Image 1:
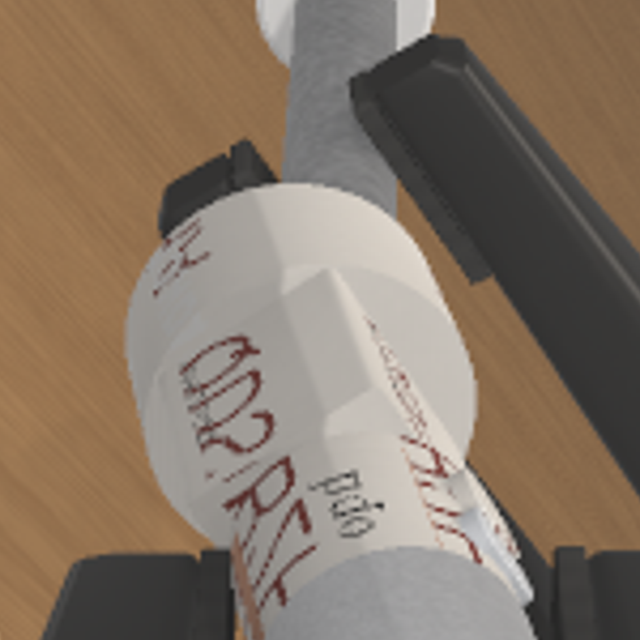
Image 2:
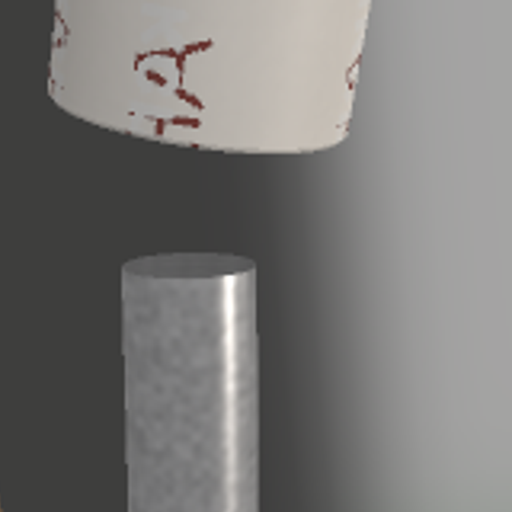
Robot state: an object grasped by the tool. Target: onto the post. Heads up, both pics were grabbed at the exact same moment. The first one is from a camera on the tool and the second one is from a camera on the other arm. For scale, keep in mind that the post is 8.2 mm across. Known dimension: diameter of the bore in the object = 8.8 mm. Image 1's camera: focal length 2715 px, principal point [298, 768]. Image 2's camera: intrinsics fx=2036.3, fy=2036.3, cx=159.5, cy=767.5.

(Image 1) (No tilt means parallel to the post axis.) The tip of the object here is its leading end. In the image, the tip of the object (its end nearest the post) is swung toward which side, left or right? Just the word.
left
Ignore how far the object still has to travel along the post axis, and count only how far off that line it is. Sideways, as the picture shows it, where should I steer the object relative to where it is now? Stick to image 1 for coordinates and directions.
Further right
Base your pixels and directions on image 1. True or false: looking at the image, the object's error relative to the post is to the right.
False
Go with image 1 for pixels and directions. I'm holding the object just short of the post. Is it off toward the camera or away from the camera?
It's off toward the camera.
